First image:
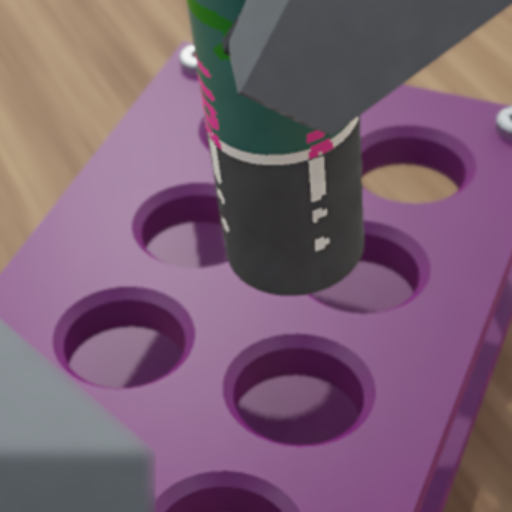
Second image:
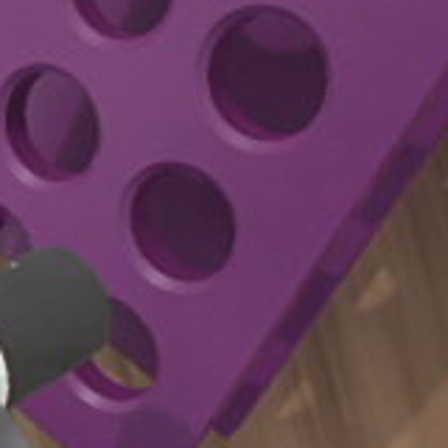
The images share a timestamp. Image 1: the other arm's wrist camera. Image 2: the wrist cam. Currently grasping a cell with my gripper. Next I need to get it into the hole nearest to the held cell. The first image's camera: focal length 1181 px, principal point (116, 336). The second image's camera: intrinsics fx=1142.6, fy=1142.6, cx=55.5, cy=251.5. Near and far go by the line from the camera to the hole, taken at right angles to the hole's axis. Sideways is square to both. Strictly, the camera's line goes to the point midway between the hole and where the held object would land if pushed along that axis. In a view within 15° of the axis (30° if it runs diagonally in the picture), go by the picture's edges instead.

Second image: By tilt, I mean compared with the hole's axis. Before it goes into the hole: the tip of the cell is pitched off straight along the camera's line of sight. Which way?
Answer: Toward the lens
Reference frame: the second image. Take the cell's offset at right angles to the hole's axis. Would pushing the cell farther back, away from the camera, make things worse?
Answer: Yes
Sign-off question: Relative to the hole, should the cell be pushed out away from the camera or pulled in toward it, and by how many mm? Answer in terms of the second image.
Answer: In toward the camera, 2.8 mm
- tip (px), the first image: (294, 247)
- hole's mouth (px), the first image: (298, 387)
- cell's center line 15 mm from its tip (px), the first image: (284, 138)
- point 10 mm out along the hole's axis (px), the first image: (301, 330)
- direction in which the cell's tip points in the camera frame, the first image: [0.18, 0.63, 0.75]
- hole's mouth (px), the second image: (176, 228)
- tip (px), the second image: (65, 302)
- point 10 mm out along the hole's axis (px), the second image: (139, 249)
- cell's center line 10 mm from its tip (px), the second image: (8, 333)
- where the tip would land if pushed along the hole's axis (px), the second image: (165, 244)
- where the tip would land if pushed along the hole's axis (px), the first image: (288, 404)
